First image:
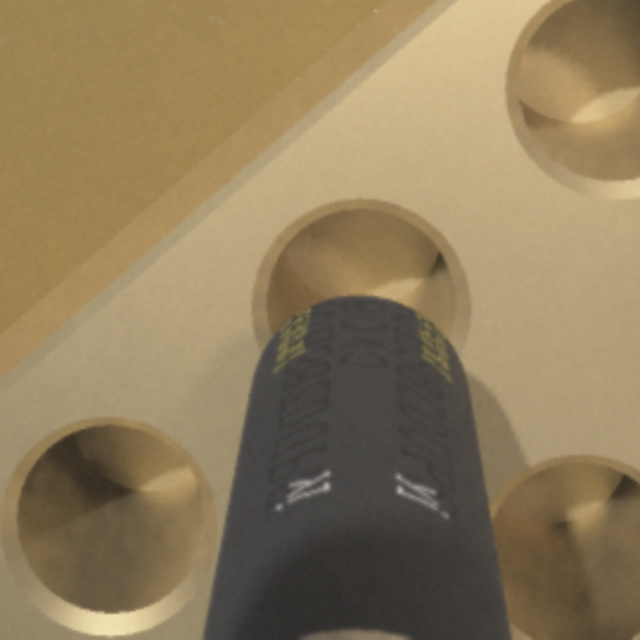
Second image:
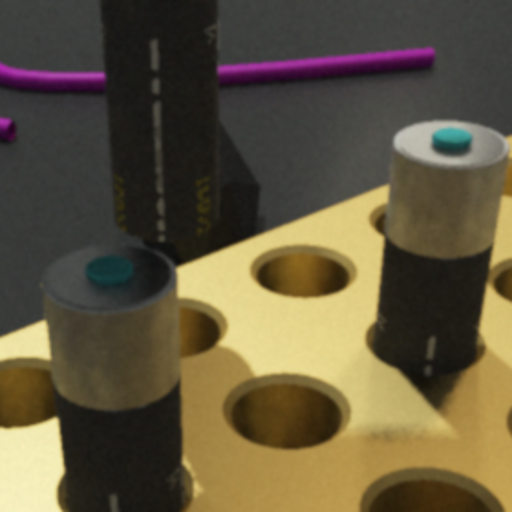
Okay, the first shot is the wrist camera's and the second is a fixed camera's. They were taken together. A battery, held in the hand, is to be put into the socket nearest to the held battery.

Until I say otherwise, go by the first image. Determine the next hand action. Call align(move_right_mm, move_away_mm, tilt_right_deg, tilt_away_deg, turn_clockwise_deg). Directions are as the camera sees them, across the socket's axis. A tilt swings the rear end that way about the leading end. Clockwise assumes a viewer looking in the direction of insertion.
align(0.0, 0.0, 0, 0, 0)
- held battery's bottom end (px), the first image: [359, 403]
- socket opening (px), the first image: [361, 308]
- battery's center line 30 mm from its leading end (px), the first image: [357, 601]
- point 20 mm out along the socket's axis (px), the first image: [360, 391]
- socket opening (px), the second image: [170, 326]
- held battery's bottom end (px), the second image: [166, 217]
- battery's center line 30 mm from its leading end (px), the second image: [160, 45]
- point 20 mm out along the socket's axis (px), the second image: [167, 230]
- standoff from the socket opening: 22 mm
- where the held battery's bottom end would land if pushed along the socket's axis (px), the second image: [170, 326]
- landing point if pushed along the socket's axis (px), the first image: [360, 308]
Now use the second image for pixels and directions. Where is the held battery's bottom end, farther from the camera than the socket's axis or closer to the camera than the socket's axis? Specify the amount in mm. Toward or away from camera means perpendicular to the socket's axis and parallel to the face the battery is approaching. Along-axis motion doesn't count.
0 mm
